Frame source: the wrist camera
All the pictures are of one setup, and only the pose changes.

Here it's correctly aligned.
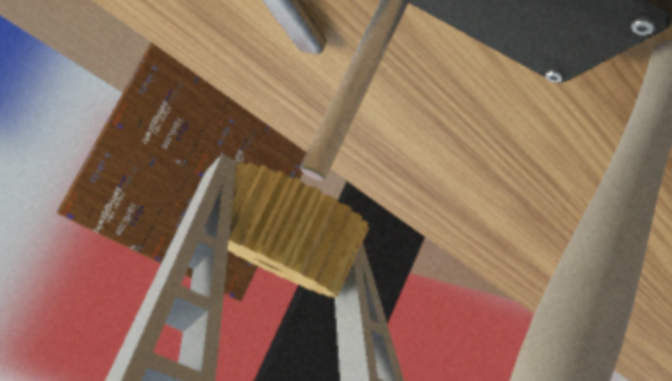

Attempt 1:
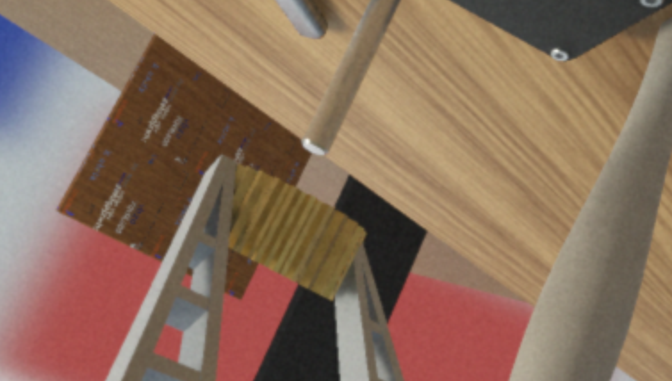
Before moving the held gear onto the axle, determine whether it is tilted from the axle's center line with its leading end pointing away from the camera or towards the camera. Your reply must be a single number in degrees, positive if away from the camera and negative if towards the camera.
-4.7
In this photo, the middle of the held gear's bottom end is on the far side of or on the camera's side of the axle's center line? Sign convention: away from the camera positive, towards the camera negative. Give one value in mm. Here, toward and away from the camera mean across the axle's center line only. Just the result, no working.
+3.5
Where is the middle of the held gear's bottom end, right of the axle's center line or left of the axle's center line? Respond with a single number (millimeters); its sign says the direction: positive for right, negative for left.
+2.3
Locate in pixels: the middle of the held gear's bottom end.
[299, 199]
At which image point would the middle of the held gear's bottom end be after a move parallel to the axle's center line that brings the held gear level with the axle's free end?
[320, 156]

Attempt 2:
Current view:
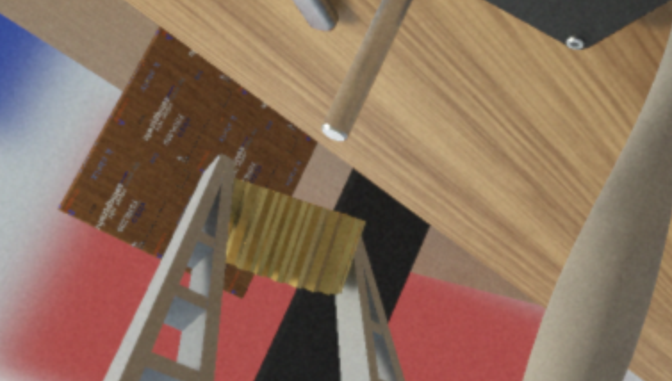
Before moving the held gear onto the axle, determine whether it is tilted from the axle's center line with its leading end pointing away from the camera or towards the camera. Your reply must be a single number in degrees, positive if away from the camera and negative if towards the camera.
-11.7
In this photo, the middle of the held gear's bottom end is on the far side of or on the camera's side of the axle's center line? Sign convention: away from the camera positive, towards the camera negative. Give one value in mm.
+3.5
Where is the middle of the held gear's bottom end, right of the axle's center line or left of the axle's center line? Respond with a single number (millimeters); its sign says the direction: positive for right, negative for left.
-1.9
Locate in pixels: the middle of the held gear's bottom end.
[294, 197]
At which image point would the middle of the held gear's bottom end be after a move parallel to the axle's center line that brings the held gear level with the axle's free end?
[324, 135]

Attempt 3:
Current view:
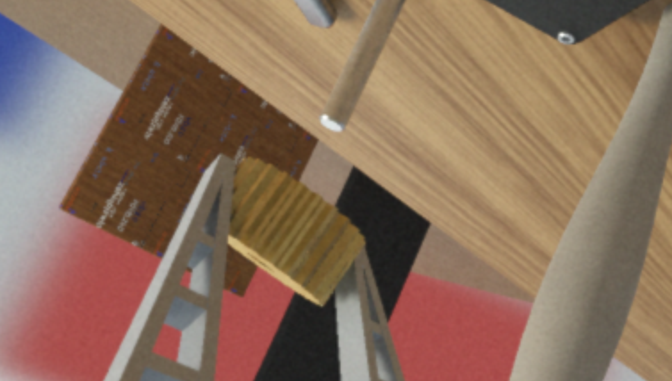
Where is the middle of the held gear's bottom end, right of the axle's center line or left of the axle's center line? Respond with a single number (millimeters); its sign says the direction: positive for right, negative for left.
+2.1
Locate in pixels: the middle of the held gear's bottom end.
[303, 202]
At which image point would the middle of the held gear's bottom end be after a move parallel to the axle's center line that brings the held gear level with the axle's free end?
[338, 128]

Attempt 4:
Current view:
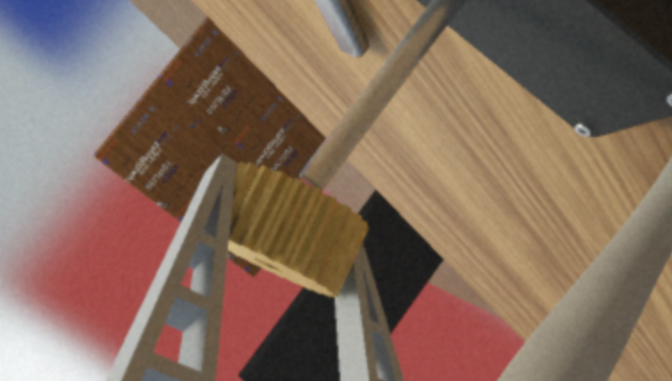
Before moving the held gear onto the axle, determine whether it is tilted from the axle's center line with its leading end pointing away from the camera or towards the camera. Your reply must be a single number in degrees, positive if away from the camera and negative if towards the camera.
+3.2
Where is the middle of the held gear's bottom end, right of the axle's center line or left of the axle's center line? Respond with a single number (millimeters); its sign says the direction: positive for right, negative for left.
+0.4
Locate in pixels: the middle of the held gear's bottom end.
[300, 198]
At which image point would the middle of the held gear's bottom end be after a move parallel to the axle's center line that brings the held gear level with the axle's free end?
[310, 185]

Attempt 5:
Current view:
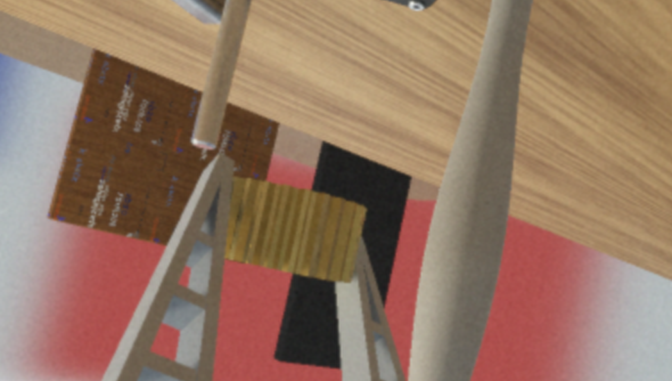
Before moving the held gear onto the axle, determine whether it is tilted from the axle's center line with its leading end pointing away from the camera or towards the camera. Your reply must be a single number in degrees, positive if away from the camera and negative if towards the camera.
-2.1
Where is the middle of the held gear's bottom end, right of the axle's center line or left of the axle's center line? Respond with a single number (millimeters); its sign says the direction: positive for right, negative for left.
+25.9
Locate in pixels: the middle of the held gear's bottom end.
[292, 194]
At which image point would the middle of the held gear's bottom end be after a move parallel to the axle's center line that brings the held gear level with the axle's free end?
[302, 154]

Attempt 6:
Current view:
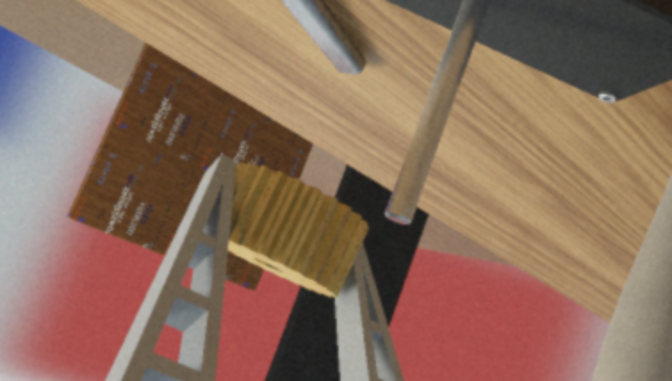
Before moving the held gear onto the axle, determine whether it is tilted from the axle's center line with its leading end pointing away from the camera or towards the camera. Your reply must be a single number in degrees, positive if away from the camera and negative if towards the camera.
+2.1
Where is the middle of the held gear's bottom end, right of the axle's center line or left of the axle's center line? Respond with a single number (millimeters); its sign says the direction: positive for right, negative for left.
-25.0
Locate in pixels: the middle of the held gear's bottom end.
[300, 198]
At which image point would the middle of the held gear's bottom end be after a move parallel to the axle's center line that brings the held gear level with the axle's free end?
[308, 178]

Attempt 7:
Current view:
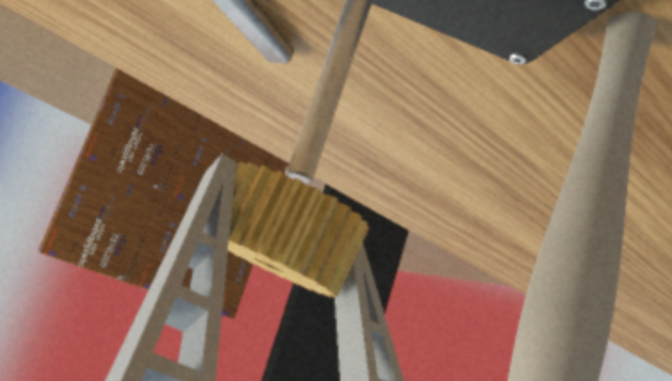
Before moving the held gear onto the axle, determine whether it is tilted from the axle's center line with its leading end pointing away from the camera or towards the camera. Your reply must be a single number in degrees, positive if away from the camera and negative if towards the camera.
-1.6
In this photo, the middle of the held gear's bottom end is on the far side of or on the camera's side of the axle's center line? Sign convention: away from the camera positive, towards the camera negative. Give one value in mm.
-4.0
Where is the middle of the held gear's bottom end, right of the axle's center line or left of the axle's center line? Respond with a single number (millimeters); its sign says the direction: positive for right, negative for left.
+2.0
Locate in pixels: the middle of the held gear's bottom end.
[300, 198]
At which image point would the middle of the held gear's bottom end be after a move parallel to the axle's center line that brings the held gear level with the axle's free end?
[307, 176]
